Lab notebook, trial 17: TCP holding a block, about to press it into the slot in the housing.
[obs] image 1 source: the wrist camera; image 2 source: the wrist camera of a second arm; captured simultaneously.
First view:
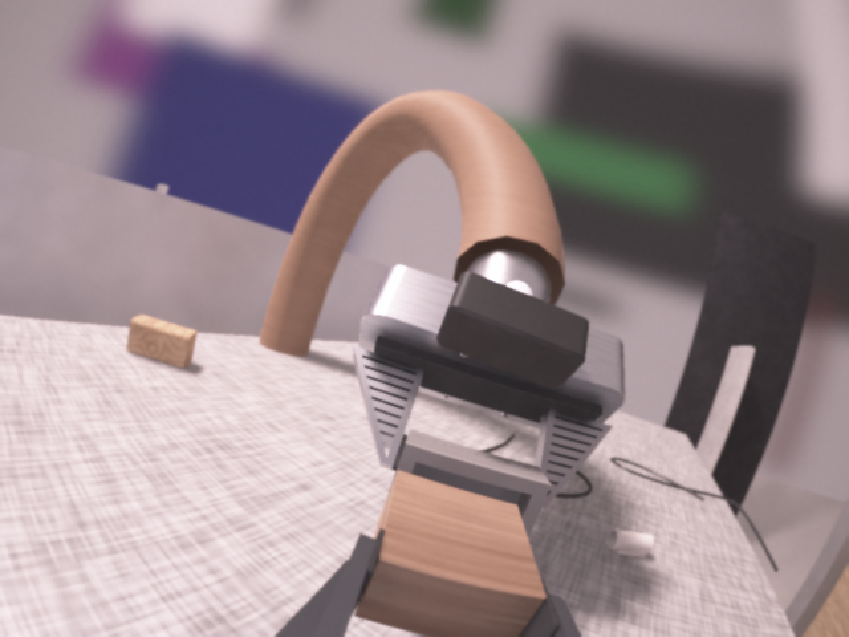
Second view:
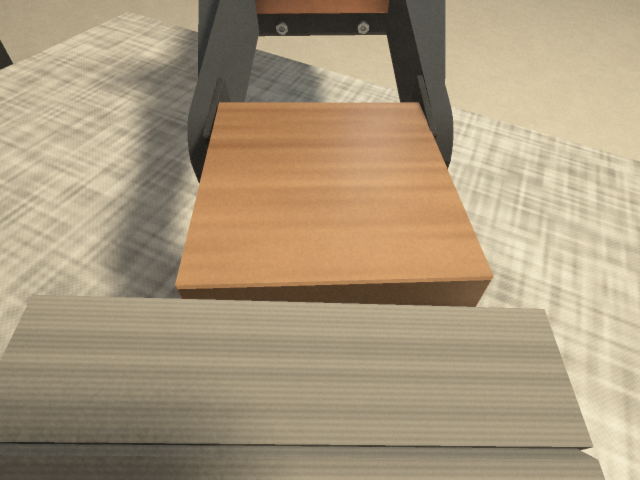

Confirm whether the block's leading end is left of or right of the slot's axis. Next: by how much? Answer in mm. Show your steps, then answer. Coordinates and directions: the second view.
Leading end at (334, 326), slot at (296, 356)
Gap along the axis ≈ 6.1 mm
Pushed straight in, it lands at (334, 361)
Its miss has a component of 38.8 px right
Scale that way ≈ 6.28 px/mm
Offset = 38.8 / 6.28 = 6.2 mm
=> right, 6.2 mm
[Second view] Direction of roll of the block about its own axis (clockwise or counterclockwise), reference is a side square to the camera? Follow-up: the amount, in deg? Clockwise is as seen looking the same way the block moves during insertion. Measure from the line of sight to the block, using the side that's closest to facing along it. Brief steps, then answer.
Across its leading end, its midline runs from (193, 331) to (469, 321)
Square to the camera, that would run from (196, 337) to (472, 314)
So it's rolled about 5° counterclockwise
=> counterclockwise, 5 degrees
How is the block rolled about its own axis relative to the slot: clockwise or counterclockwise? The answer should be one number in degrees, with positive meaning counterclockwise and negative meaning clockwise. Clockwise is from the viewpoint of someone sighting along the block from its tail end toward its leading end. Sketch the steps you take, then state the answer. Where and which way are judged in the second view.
Across its leading end, its midline runs from (193, 331) to (469, 321)
Matched to the slot, that would run from (192, 329) to (468, 323)
So it's rolled about 2° clockwise
=> -2
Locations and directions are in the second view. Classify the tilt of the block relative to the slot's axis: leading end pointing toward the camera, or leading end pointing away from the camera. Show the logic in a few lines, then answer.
Leading end at (334, 326)
50 mm back along its center line: (319, 153)
If it were straight, that would be at (331, 134)
The difference has a component of 17.8 px away from the camera
At about 3.12 px/mm, that's 17.8 / 3.12 = 5.7 mm
Its tail end leans asin(5.7 / 50) = 7° that way, so its leading end points toward the camera
=> toward
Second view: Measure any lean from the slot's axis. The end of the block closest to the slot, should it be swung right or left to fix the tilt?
It should be swung left.
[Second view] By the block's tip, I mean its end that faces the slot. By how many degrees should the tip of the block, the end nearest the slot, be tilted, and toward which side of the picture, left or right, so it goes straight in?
3° to the left
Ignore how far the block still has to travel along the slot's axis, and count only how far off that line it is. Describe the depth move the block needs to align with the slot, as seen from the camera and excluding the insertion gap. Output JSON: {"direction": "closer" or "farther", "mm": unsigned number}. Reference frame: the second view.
{"direction": "closer", "mm": 2.4}
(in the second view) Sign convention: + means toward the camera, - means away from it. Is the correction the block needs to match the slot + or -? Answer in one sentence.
The correction is +.
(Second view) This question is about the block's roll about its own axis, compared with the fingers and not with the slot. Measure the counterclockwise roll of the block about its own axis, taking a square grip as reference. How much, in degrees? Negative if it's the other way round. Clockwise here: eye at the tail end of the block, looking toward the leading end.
2
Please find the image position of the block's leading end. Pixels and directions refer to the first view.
(447, 514)
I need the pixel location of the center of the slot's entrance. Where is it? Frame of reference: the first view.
(463, 508)
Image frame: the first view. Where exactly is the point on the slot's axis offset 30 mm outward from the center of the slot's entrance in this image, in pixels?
(467, 544)
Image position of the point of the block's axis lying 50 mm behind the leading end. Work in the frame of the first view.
(448, 605)
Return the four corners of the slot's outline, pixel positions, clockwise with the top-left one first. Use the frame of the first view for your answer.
(415, 461), (532, 494), (508, 548), (395, 517)
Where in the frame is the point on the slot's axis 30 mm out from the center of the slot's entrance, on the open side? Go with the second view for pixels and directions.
(302, 209)
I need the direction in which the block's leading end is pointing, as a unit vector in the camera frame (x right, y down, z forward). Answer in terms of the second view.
[0.06, 0.74, -0.67]
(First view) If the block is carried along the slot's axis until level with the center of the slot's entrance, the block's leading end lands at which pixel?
(447, 508)
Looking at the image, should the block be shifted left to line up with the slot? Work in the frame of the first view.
No
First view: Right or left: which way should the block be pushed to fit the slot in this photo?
It should be pushed to the right.
